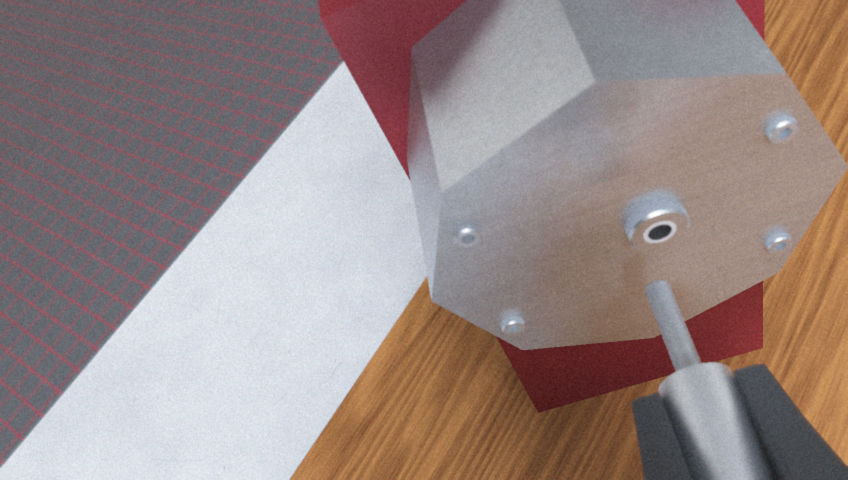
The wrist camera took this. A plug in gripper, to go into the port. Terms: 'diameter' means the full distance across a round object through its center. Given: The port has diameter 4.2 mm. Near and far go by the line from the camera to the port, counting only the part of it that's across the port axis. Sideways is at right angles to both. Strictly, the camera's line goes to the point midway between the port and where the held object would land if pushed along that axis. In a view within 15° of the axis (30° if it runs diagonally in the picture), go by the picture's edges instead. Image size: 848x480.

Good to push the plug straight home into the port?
No. Move the plug 4.0 mm right and 2.7 mm away from the camera. Then guide it straight in.
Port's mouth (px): [659, 232]
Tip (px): [655, 285]
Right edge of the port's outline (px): [671, 227]
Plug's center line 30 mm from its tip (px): [724, 457]
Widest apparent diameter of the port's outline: 25 px
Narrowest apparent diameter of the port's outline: 14 px
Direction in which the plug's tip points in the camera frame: [-0.13, -0.76, 0.63]
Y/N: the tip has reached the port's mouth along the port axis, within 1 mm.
No
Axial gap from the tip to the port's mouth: 11.5 mm
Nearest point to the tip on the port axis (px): [682, 284]
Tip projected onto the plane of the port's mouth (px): [634, 232]
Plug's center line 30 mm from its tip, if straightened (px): [726, 457]
